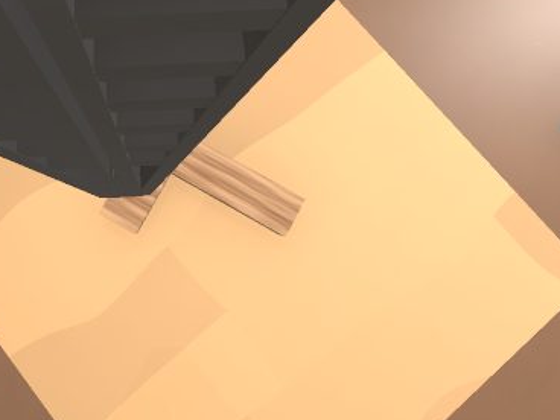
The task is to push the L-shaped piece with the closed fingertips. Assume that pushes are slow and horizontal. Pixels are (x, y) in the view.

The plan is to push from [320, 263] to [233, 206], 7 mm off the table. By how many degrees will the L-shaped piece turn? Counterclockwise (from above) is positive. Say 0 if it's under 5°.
0

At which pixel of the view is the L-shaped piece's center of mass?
[194, 180]

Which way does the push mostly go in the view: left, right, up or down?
left
